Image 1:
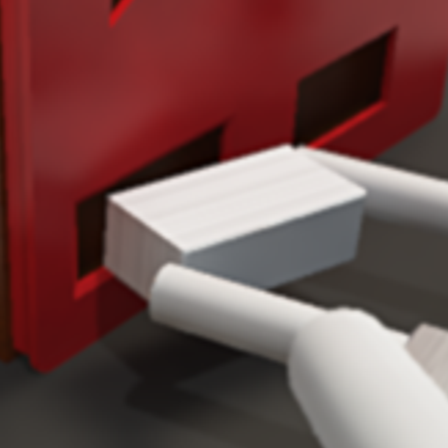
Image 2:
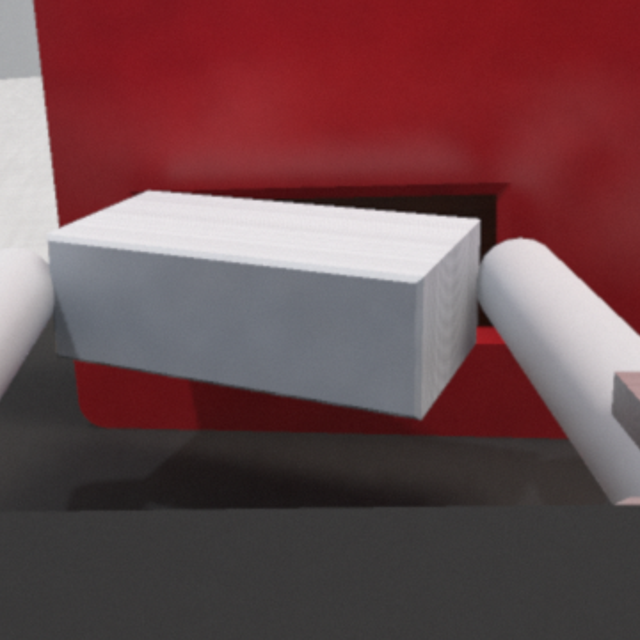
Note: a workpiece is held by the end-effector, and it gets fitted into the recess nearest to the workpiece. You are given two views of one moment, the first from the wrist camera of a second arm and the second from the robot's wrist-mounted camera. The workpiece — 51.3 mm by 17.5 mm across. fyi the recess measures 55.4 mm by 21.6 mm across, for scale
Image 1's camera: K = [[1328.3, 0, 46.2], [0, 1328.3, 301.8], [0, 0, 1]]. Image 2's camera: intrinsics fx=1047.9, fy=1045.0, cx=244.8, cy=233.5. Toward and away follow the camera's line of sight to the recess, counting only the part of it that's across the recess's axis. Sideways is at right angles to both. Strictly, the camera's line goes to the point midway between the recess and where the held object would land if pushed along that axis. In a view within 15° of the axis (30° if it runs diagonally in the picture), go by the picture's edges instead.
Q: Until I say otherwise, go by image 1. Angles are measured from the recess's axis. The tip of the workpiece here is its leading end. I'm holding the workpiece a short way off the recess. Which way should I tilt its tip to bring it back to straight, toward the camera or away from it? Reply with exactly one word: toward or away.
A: toward
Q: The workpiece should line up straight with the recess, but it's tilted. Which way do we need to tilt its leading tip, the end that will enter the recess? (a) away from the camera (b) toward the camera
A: b
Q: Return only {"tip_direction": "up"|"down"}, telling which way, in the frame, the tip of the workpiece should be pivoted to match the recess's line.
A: {"tip_direction": "down"}
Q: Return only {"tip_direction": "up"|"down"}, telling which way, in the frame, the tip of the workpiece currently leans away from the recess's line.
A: {"tip_direction": "up"}
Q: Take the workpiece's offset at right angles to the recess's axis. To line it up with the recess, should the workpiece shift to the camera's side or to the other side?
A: the other side
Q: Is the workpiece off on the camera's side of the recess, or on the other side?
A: the camera's side
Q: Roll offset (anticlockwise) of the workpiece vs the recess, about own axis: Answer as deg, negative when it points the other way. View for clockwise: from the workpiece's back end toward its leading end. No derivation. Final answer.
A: -3
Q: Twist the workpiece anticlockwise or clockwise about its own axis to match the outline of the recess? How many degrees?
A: 3° anticlockwise
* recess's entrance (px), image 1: [158, 202]
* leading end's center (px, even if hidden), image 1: [196, 203]
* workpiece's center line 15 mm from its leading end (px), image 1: [237, 231]
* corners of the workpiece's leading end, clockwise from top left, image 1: [109, 197], [282, 147], [274, 208], [105, 261]
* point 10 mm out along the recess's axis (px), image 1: [191, 216]
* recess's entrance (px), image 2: [316, 266]
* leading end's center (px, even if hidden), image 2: [305, 261]
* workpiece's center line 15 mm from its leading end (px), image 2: [261, 292]
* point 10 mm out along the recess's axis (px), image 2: [307, 285]
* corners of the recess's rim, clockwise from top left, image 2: [142, 203], [496, 195], [498, 331], [153, 330]
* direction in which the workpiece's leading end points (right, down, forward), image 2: [0.43, -0.25, 0.86]
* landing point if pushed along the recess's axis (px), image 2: [315, 241]
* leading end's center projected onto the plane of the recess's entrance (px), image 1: [158, 187]
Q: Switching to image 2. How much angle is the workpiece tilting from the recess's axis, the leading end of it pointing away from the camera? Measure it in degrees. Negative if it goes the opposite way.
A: -7
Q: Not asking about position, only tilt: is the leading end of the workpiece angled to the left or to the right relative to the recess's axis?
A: right
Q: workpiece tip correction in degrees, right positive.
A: -13
